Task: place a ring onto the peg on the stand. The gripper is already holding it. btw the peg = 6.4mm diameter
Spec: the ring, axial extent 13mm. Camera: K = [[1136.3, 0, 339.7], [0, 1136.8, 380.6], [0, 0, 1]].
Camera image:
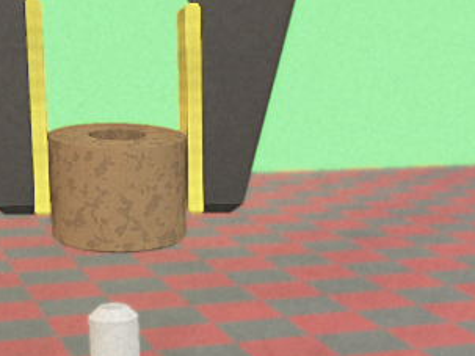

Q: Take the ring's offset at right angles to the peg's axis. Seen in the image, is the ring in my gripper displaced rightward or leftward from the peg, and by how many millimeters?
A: Rightward, 1.3 mm

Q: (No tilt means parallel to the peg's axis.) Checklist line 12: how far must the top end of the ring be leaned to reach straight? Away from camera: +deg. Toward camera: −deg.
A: 5°

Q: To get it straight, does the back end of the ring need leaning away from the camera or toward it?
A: Away from the camera
